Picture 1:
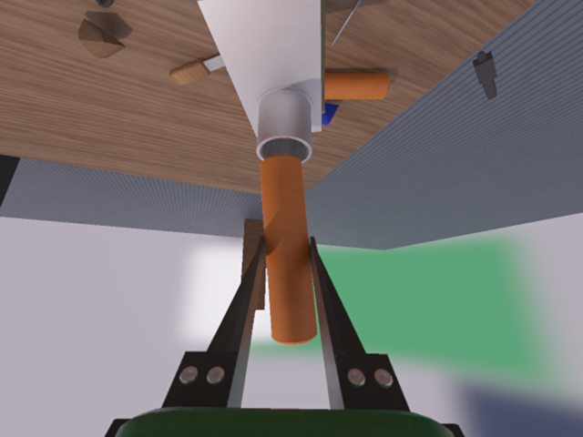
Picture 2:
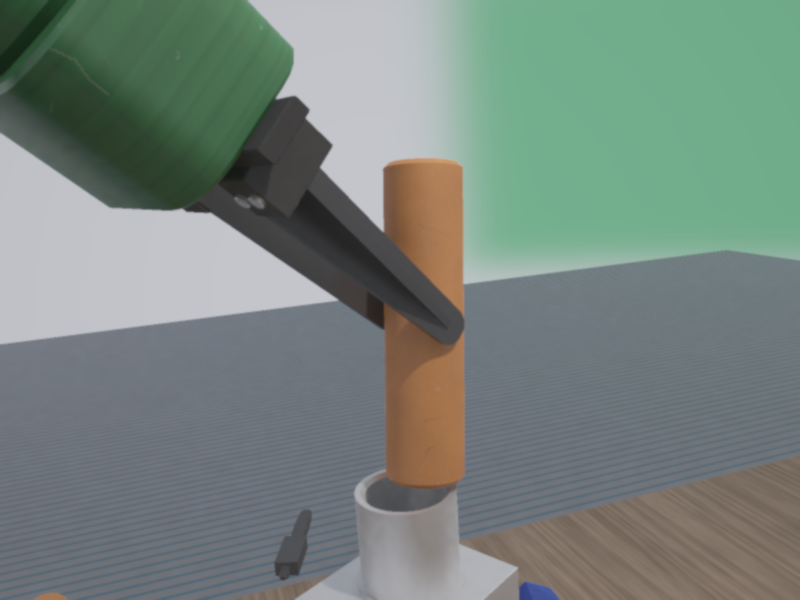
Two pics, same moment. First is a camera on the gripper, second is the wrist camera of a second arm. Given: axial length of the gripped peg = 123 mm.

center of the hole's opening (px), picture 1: [284, 153]
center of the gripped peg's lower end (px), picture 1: [280, 161]
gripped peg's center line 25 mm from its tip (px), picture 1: [283, 194]
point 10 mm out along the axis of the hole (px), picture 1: [284, 165]
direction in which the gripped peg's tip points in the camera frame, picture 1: [-0.08, -0.98, 0.16]
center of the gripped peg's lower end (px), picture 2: [425, 478]
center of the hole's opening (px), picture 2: [405, 488]
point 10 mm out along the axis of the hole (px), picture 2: [403, 465]
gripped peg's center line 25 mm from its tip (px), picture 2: [424, 415]
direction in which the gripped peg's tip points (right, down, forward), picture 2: [0.01, 1.00, 0.04]
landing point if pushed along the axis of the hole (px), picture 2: [425, 484]
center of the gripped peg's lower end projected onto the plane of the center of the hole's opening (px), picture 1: [280, 158]
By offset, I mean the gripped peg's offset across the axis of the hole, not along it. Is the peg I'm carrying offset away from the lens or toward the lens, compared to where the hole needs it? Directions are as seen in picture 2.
It's offset away from the lens.
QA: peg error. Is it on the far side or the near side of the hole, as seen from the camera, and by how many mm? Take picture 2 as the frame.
Far side, 2.9 mm
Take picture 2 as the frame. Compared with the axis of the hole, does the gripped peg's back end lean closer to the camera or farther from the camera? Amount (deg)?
10° farther
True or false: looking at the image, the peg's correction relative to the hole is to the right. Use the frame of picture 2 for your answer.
False
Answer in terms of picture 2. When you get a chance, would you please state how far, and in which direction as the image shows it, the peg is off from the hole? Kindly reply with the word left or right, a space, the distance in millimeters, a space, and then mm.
right 8.1 mm
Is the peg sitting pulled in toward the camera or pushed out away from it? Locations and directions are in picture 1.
Pushed out away from the camera, 8.1 mm.
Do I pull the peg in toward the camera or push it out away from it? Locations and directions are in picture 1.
Pull it in toward the camera, 8.1 mm.
